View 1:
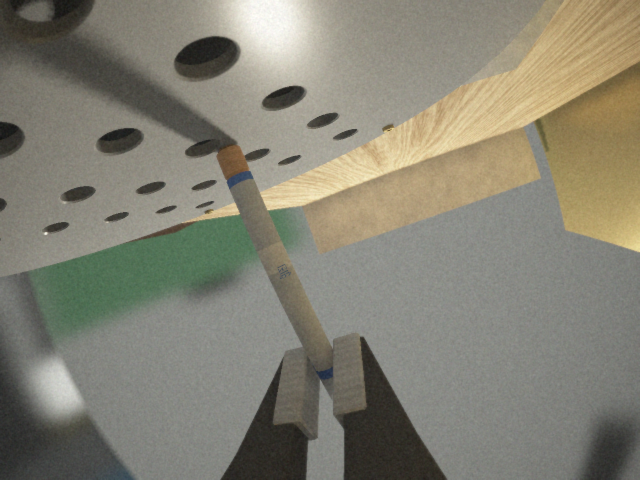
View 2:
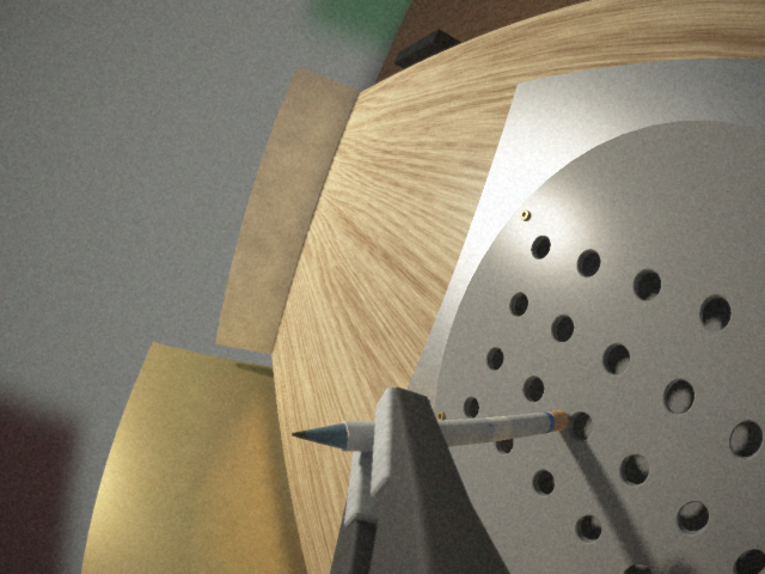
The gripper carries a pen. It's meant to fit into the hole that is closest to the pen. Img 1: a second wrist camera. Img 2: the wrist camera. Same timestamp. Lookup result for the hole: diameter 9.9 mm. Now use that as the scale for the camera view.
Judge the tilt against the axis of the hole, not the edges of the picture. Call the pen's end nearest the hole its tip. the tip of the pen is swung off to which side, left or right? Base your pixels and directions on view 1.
left
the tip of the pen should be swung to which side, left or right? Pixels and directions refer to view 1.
right
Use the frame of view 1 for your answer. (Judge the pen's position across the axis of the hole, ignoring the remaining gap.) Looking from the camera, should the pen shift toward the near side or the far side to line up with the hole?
Near side
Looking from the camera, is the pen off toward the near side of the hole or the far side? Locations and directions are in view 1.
Far side
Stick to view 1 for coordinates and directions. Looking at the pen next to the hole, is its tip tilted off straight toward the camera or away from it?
Its tip is tilted off away from the camera.
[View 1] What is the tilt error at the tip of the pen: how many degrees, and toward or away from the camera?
1.7° away from the camera
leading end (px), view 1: [227, 149]
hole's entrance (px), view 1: [203, 149]
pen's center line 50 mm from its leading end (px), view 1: [301, 314]
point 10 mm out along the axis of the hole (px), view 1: [213, 183]
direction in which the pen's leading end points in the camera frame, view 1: [-0.41, -0.91, -0.04]
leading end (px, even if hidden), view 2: [561, 420]
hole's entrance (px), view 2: [580, 427]
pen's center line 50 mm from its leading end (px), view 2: [447, 433]
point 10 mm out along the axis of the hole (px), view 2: [564, 428]
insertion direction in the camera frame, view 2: [0.88, 0.22, 0.42]
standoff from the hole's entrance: 0.3 mm
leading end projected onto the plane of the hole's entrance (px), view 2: [562, 419]
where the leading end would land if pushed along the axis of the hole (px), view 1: [226, 147]
